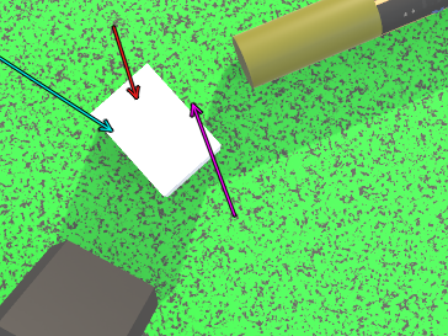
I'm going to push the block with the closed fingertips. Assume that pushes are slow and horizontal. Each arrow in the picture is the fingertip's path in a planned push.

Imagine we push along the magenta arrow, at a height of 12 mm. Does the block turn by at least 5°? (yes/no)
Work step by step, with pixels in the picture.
The push goes from (234, 215) to (193, 104).
In the picture, it goes mostly up.
The center of mass is at (157, 132).
The push's line passes right of the center of mass.
Pushing up, right of the center of mass, turns it counterclockwise.
Answer: yes
